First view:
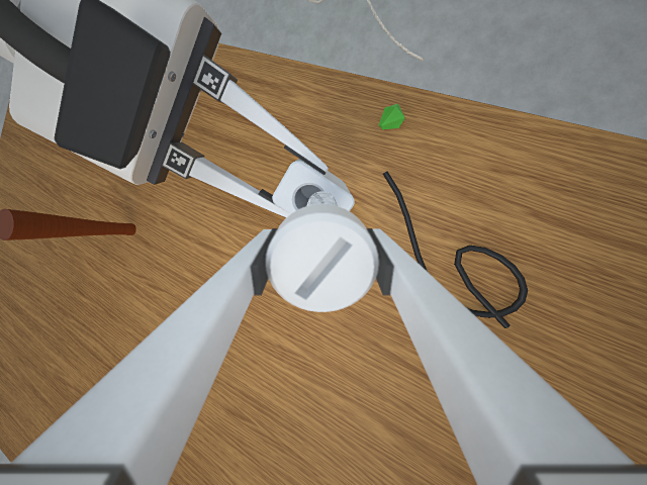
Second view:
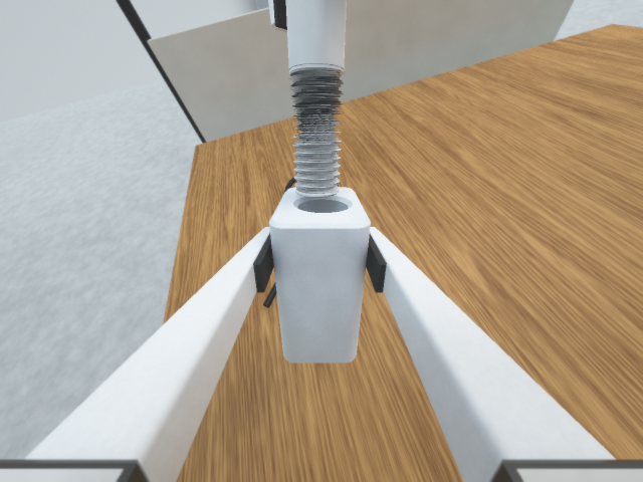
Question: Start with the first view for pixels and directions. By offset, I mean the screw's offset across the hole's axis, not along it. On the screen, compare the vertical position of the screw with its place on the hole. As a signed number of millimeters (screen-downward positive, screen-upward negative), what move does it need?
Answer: -2.8 mm
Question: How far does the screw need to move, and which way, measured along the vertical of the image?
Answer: 2.8 mm toward the top
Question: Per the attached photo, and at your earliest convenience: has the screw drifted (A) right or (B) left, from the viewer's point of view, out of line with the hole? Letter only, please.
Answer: A
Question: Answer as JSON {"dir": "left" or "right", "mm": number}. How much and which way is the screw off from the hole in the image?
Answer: {"dir": "right", "mm": 8.8}
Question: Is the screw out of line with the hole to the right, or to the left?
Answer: right
